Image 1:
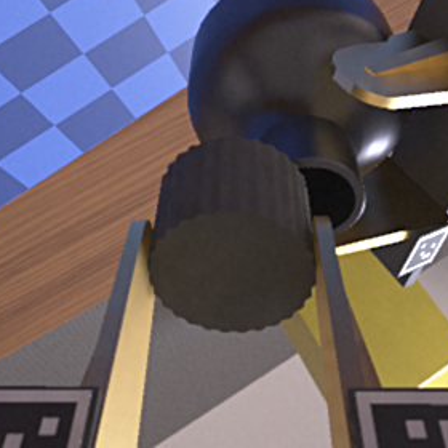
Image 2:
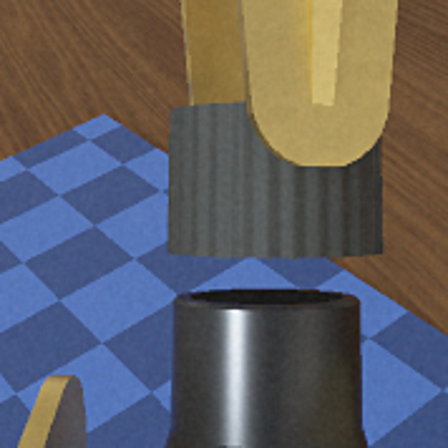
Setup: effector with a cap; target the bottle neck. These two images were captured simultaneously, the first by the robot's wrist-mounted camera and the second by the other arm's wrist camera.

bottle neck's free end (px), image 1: (311, 201)
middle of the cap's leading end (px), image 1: (233, 195)
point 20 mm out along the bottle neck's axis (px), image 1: (321, 276)
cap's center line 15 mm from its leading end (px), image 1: (232, 251)
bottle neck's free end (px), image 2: (266, 296)
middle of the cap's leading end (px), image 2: (275, 252)
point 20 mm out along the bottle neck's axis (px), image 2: (266, 138)
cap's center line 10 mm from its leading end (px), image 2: (275, 182)
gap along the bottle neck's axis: 0.45 cm
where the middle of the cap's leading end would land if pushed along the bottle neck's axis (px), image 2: (275, 284)
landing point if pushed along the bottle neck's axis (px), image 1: (233, 180)
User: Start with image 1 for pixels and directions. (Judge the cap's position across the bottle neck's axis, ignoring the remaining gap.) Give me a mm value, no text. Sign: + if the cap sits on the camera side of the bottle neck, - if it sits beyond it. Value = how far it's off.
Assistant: 6.8
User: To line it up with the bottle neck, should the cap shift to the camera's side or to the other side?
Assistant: the other side
